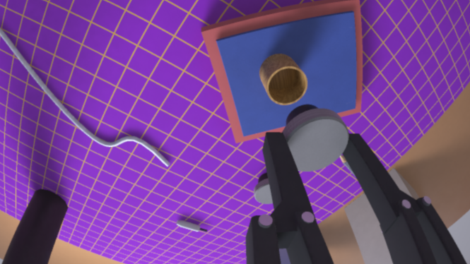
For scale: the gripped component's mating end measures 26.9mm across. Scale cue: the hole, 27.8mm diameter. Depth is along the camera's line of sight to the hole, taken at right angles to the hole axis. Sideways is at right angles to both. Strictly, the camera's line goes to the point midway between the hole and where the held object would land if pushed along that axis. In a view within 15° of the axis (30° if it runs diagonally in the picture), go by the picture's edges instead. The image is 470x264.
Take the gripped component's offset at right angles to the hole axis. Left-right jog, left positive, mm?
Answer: -1.9 mm
